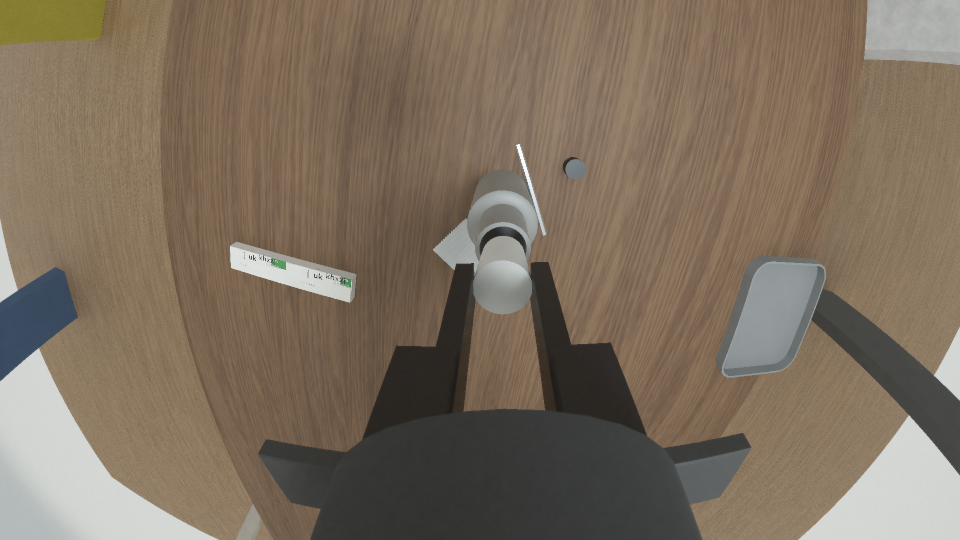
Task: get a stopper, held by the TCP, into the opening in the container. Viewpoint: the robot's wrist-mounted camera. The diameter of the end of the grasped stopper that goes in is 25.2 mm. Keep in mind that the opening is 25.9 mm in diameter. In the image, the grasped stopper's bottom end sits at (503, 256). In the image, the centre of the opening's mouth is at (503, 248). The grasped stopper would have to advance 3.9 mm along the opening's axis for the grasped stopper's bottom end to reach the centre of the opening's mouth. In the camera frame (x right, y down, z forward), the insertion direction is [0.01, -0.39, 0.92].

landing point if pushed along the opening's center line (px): (503, 253)
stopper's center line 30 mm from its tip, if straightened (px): (503, 279)
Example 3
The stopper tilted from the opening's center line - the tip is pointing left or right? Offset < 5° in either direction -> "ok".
ok
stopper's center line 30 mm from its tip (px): (502, 279)
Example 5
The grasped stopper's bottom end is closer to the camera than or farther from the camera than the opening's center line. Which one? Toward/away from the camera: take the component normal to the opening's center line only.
farther
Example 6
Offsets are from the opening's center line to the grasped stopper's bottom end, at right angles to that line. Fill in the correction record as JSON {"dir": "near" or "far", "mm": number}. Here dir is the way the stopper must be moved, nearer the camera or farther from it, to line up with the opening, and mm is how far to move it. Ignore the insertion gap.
{"dir": "near", "mm": 3}
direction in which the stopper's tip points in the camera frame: [0.03, -0.38, 0.93]
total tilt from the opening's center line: 1°
